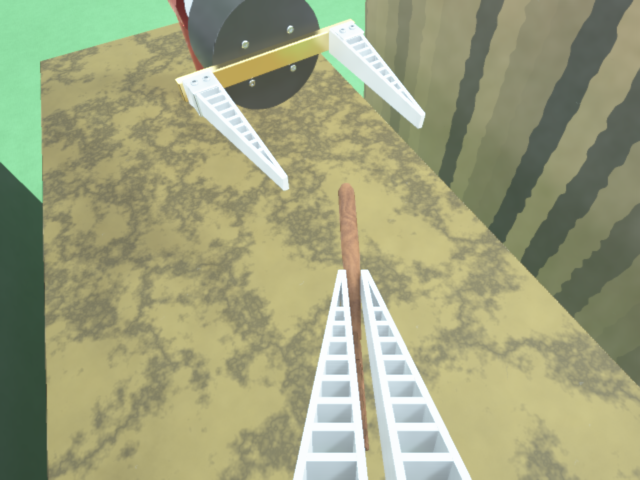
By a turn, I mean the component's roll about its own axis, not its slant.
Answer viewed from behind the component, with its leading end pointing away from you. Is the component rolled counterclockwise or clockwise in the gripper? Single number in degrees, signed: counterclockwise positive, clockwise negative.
9.9

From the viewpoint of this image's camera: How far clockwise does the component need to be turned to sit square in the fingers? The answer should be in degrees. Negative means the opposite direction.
9.9
